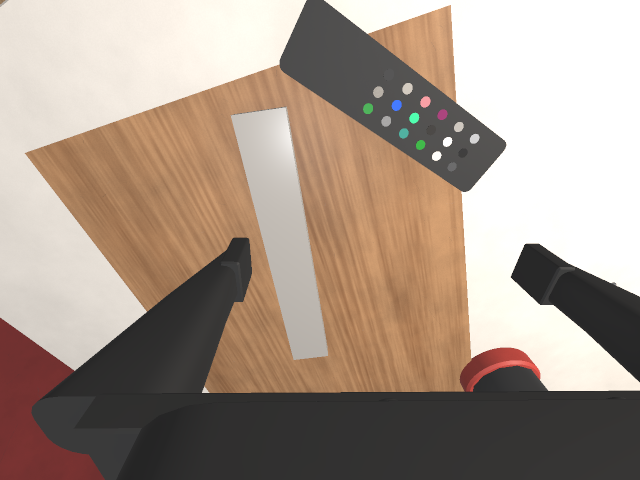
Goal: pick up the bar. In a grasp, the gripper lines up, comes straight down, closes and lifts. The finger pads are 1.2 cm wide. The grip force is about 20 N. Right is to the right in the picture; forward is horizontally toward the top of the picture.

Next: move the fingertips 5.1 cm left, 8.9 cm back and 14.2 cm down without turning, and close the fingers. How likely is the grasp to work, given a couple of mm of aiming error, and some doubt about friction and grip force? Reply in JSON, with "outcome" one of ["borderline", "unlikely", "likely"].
{"outcome": "likely"}

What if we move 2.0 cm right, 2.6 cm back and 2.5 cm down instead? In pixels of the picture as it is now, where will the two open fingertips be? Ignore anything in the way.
(308, 274) and (506, 277)

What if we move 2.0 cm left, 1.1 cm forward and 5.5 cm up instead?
(61, 373) and (626, 372)

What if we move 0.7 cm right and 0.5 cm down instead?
(273, 248) and (526, 253)

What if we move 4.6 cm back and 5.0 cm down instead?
(275, 279) and (437, 281)

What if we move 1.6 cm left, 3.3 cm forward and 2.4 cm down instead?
(210, 146) and (463, 155)

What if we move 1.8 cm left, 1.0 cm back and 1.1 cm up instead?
(193, 299) and (476, 302)

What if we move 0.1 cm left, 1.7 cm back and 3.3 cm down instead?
(266, 250) and (461, 253)
